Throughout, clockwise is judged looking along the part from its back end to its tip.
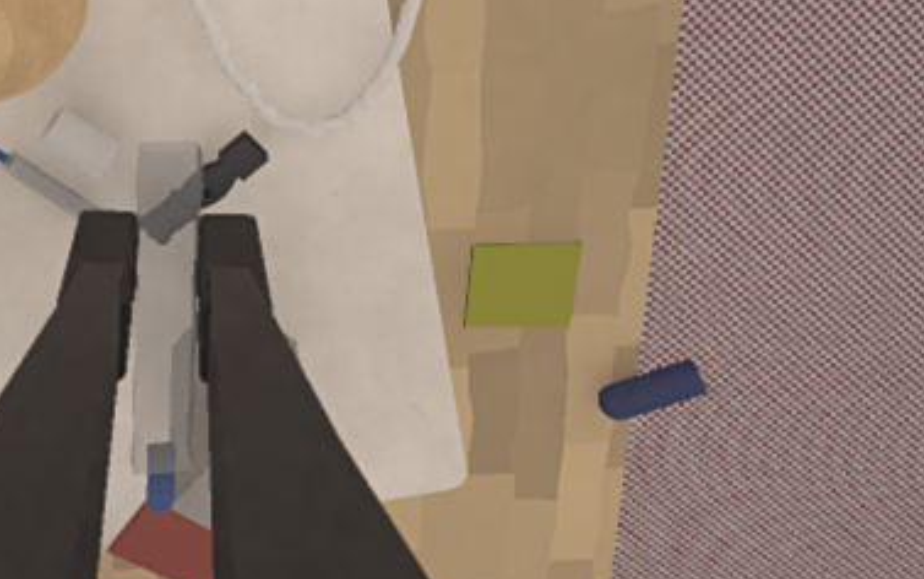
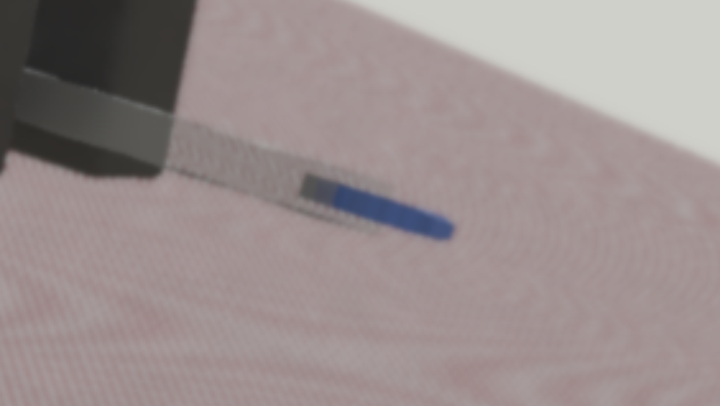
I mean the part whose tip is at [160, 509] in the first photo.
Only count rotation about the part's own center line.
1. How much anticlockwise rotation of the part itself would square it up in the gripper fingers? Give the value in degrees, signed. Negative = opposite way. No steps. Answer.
-10
